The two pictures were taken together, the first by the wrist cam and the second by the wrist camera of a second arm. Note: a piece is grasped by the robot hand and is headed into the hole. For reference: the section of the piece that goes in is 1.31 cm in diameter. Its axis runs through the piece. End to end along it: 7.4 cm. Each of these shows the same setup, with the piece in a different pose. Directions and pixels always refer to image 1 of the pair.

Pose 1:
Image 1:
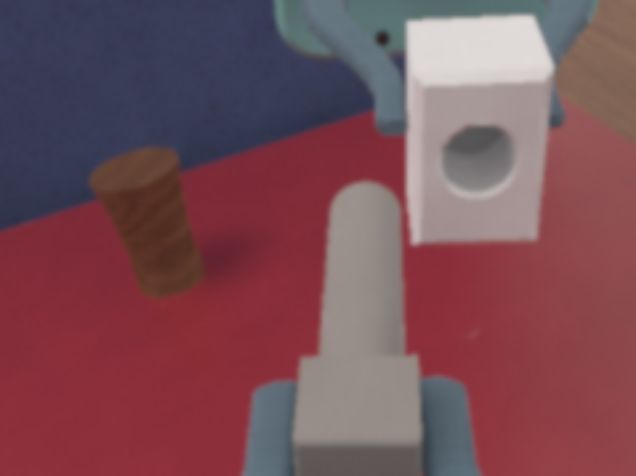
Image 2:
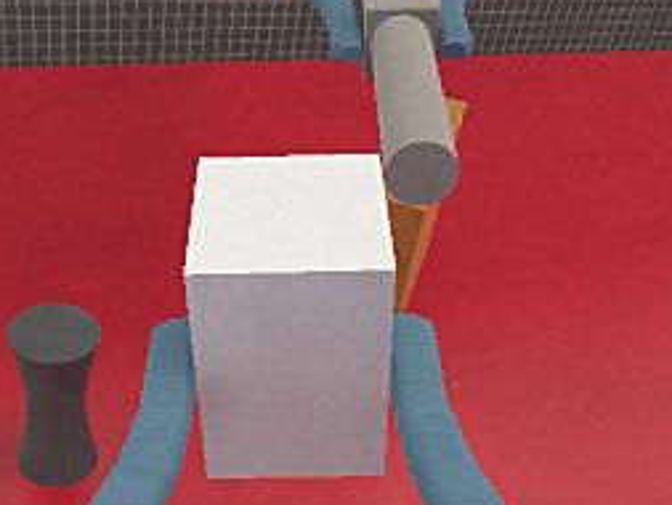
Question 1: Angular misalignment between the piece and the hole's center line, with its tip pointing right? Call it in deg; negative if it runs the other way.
1
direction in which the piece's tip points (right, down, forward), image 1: [0.05, -0.64, 0.77]
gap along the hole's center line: 21.5 mm

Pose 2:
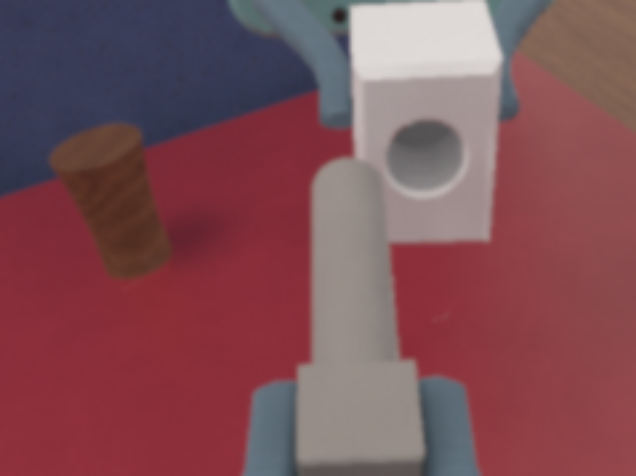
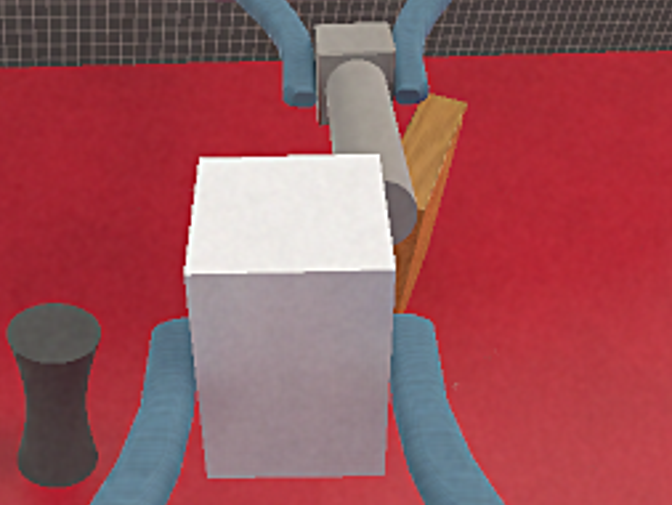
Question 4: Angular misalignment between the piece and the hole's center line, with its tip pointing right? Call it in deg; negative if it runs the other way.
-1
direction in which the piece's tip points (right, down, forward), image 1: [0.00, -0.71, 0.70]
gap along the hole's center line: 9.8 mm

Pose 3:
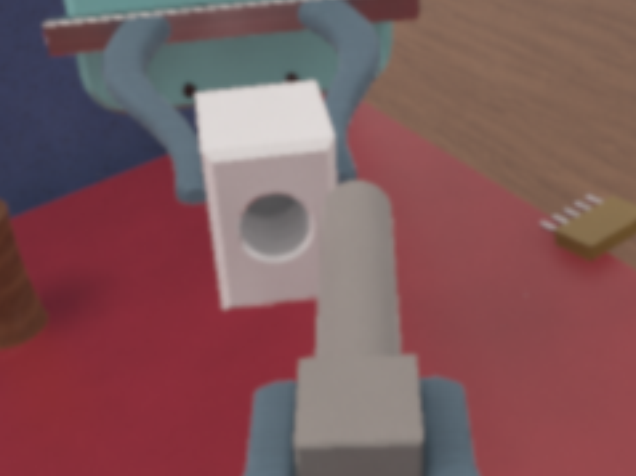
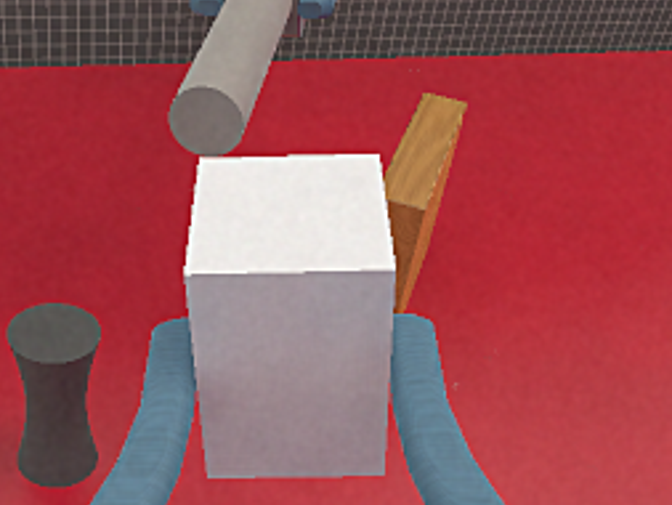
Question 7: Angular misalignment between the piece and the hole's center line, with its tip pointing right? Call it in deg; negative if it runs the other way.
9
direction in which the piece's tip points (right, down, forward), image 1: [0.03, -0.64, 0.77]
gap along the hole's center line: 20.3 mm

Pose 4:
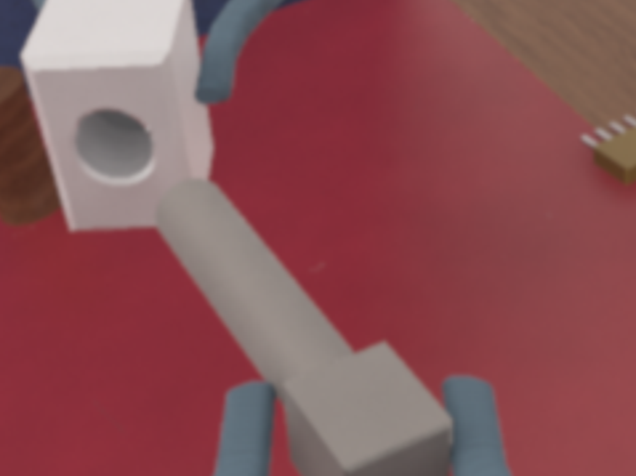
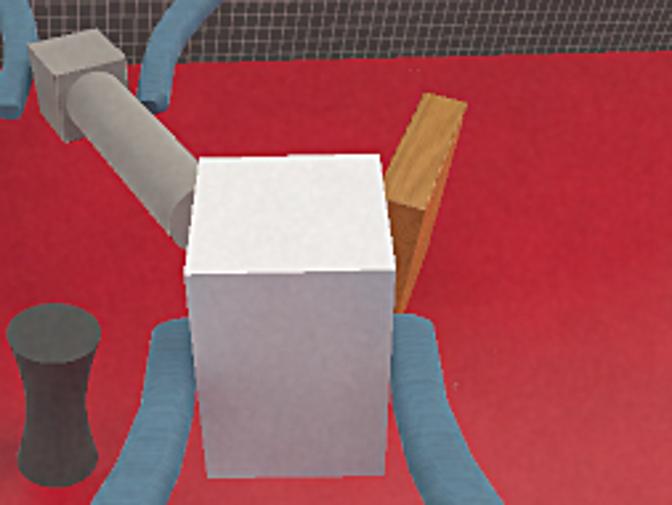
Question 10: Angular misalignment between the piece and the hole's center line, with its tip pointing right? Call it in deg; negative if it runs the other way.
-27
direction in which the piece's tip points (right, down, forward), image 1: [-0.46, -0.62, 0.63]
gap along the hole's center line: 16.1 mm
